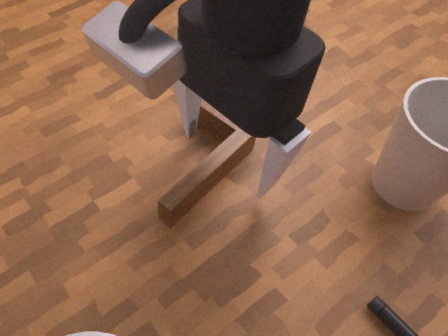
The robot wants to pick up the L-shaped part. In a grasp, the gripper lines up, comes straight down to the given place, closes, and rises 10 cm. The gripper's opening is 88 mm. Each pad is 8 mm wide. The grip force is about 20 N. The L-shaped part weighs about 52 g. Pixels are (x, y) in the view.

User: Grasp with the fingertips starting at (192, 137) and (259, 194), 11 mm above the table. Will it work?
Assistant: Yes.
